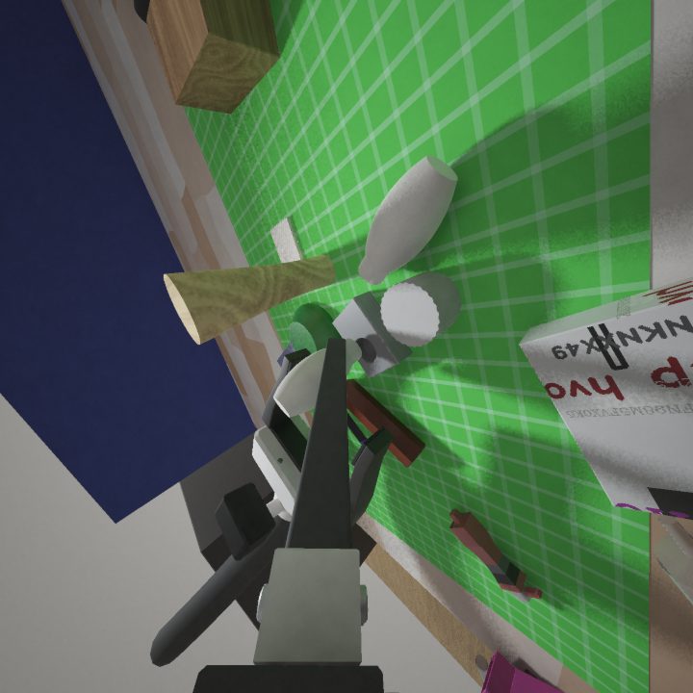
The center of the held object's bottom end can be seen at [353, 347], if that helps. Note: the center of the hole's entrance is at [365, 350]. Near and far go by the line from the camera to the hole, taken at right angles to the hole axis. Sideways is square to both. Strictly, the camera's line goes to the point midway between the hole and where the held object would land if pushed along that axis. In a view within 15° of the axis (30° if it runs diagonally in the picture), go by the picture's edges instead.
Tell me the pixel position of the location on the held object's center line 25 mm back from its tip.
[326, 369]

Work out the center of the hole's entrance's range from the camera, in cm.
16.9 cm

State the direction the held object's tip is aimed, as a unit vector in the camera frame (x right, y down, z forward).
[0.70, -0.56, 0.45]

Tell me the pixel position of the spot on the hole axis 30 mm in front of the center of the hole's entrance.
[333, 370]

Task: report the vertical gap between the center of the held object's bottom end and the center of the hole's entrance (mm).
7

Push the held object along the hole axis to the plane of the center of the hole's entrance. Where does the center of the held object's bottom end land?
[360, 343]

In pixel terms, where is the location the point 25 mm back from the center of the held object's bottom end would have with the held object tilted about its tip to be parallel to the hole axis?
[325, 364]

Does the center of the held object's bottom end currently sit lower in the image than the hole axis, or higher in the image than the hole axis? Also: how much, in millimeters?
6 mm higher

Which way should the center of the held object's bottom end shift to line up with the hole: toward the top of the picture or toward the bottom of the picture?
Down

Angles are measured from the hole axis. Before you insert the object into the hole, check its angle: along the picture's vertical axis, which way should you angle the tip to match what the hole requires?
Down

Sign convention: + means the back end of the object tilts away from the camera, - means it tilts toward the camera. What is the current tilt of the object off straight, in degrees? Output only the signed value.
+9.6

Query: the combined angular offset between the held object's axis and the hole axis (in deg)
12.2
